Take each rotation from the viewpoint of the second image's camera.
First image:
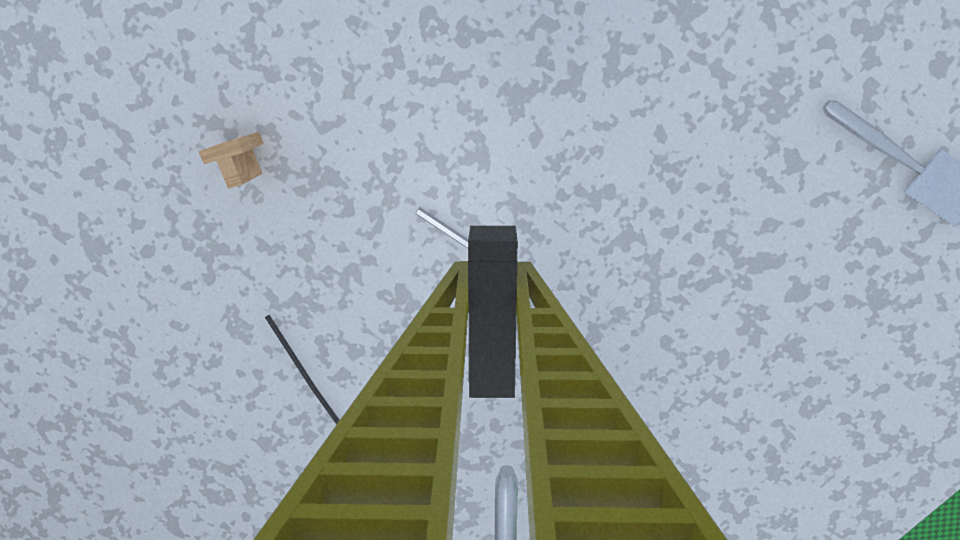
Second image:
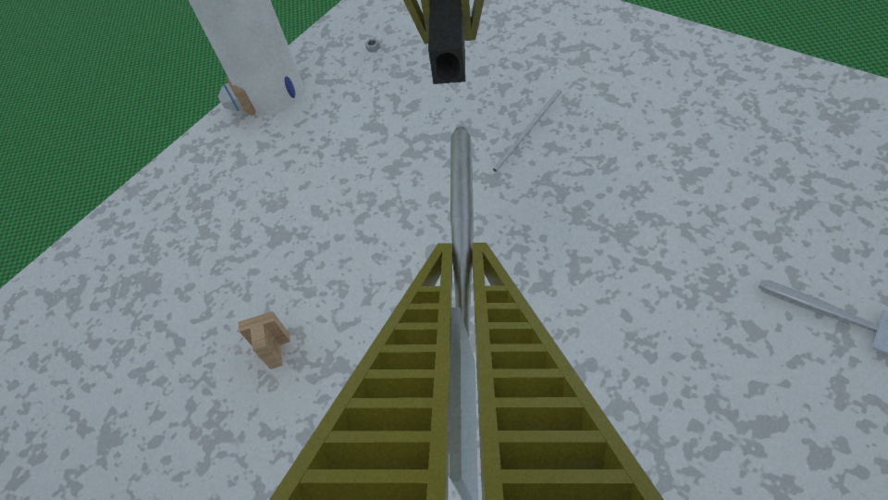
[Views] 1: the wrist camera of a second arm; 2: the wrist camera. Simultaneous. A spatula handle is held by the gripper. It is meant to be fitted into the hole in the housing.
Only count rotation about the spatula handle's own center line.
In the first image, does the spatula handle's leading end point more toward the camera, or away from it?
Toward
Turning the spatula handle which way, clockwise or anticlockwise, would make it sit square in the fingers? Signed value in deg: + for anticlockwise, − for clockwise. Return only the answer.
-7
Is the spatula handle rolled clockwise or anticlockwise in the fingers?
Anticlockwise
